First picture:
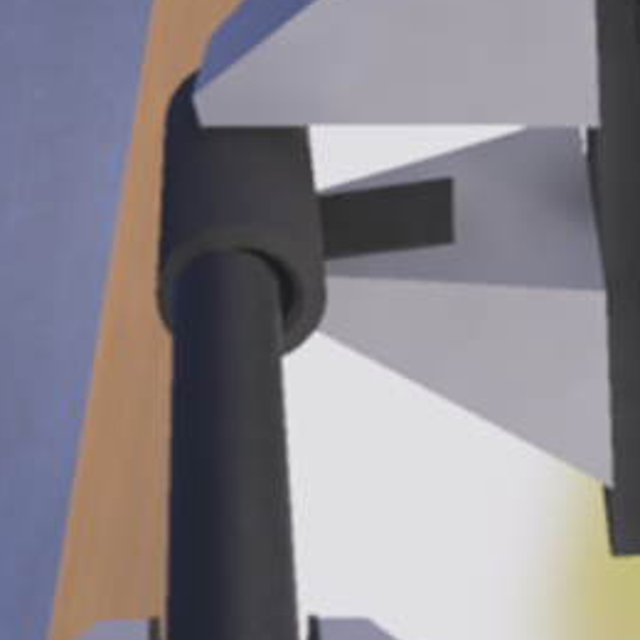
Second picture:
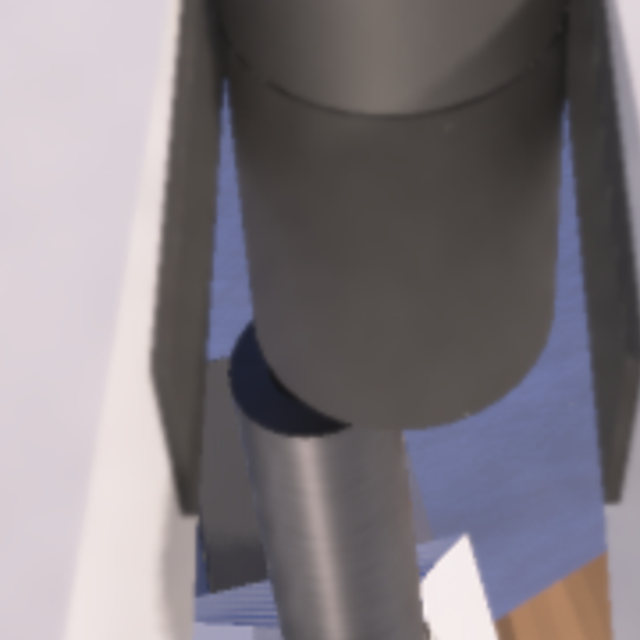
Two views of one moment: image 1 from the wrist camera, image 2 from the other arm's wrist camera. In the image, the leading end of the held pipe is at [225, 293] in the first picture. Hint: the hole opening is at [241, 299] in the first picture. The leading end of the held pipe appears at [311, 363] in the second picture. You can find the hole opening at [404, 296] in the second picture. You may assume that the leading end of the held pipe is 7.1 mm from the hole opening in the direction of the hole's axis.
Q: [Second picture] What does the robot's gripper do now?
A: Swing the held pipe's back end 2° left, pivoting on its tip. Shift the held pipe 6.0 mm right and 0.7 mm towards the camera. Then slide it straight in.
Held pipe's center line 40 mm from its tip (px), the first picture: [232, 603]
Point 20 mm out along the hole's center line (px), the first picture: [245, 421]
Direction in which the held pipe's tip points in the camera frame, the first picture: [-0.05, -0.75, 0.66]
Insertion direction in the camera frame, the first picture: [-0.04, -0.72, 0.69]
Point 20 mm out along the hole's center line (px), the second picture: [410, 477]
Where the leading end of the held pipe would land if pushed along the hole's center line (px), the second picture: [306, 295]
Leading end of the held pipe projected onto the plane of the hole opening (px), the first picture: [225, 253]
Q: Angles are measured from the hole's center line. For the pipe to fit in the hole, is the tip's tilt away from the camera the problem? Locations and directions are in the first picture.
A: No
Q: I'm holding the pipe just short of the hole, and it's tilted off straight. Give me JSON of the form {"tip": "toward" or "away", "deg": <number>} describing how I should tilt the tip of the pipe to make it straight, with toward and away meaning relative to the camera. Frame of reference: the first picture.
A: {"tip": "away", "deg": 2}
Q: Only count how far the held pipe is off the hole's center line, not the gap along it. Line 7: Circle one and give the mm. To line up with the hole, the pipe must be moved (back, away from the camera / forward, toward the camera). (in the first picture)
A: Back, away from the camera, 5.8 mm
